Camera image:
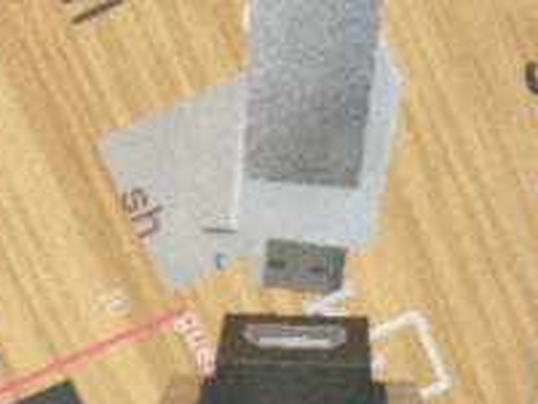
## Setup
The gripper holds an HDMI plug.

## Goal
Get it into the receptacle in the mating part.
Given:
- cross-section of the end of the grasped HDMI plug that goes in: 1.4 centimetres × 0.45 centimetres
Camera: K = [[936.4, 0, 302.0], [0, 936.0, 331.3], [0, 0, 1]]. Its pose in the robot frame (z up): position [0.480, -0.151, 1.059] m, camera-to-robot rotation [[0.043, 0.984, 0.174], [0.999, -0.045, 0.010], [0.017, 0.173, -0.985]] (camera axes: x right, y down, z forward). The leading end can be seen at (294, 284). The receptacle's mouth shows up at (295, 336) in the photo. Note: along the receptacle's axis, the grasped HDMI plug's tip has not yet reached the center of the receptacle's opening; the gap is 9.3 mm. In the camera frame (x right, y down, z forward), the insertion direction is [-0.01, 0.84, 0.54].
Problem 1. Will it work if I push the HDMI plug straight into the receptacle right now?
Not yet. Swing the HDMI plug's rear end 6 degrees to the left, pivoting on its leading end. Then guide it straight in.
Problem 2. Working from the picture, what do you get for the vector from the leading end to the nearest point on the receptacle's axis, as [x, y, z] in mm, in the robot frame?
[0.0, 0.1, 0.0]
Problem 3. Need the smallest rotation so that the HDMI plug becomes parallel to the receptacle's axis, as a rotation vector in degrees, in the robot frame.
[2, 0, 6]
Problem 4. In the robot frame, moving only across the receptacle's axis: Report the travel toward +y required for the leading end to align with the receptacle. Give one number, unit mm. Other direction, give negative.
0.1
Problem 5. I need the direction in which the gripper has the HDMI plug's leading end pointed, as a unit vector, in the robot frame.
[0.91, -0.16, -0.38]
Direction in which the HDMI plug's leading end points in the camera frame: [-0.12, 0.84, 0.53]
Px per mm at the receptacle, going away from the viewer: 3.5
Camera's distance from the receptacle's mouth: 14.6 cm
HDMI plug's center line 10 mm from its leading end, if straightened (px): (295, 225)
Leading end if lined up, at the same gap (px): (295, 285)
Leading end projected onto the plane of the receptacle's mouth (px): (294, 336)
